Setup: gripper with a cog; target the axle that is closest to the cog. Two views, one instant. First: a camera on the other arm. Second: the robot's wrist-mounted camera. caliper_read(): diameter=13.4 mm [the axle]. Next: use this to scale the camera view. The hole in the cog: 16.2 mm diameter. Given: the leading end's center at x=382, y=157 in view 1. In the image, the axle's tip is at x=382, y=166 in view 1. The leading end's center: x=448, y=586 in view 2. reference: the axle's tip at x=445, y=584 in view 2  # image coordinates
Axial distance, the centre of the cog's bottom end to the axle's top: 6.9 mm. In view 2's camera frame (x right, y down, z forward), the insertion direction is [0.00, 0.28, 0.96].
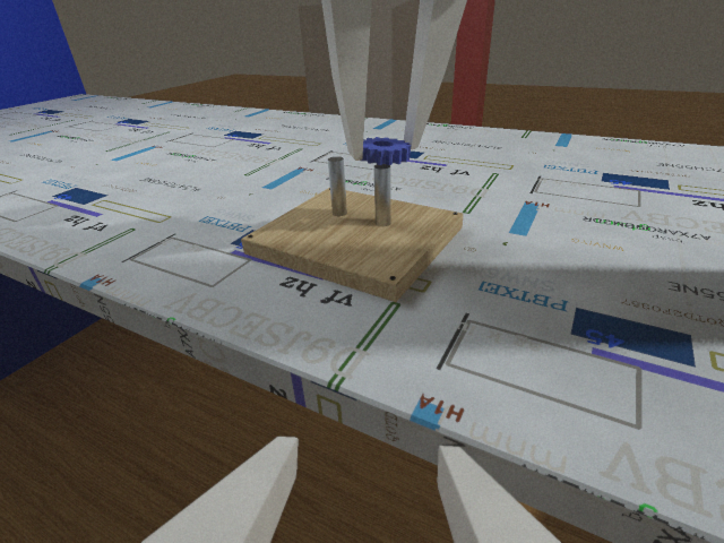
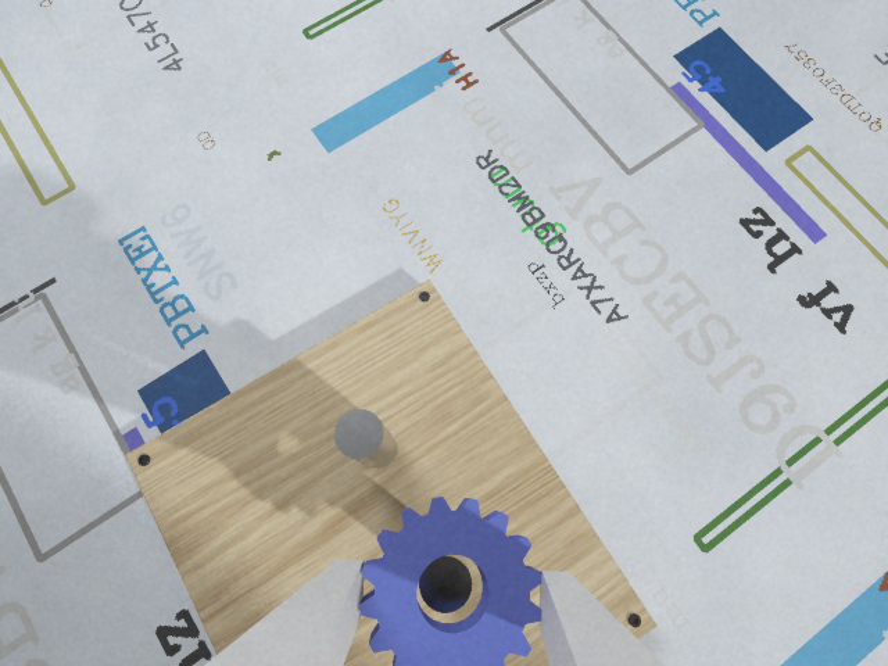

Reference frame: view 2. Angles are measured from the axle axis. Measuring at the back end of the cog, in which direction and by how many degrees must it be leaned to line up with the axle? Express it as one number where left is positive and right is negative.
+4°

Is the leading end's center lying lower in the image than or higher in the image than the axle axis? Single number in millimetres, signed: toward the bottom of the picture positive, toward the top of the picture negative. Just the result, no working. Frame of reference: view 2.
-0.4
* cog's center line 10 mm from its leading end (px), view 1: x=383, y=144
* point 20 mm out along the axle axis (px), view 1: x=381, y=140
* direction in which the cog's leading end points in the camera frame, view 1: [-0.03, 0.86, 0.51]
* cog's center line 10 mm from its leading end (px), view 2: x=452, y=592
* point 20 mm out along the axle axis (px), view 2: x=445, y=596
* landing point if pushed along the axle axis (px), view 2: x=448, y=582
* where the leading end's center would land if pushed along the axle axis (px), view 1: x=382, y=165
